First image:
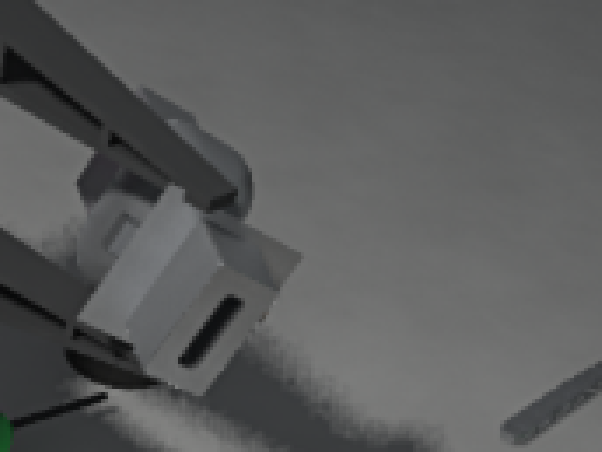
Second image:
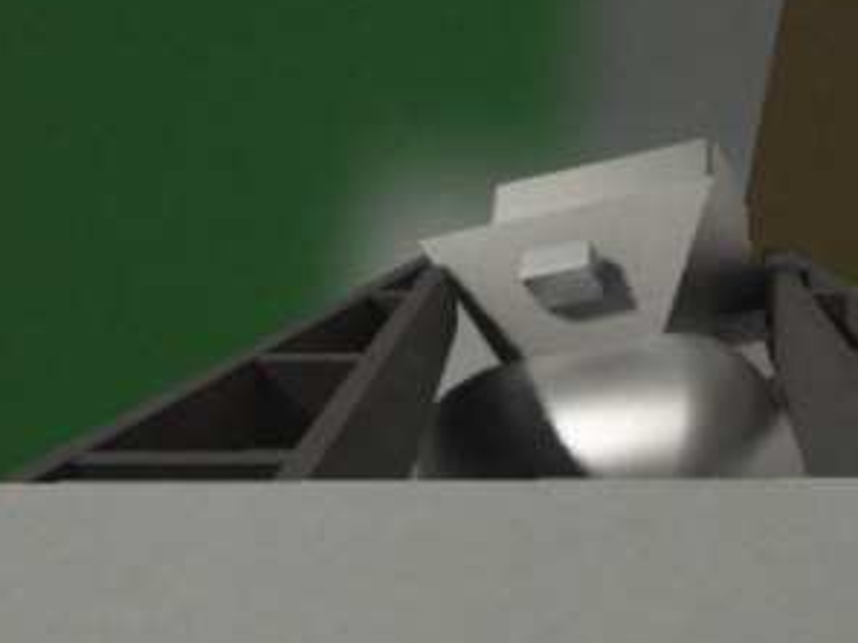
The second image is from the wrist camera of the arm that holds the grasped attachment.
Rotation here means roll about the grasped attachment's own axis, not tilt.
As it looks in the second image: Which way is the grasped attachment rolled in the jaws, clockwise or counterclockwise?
counterclockwise
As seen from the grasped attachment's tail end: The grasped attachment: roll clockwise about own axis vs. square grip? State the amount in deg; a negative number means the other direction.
-21
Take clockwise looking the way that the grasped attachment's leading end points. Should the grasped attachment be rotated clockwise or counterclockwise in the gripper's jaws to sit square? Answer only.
clockwise
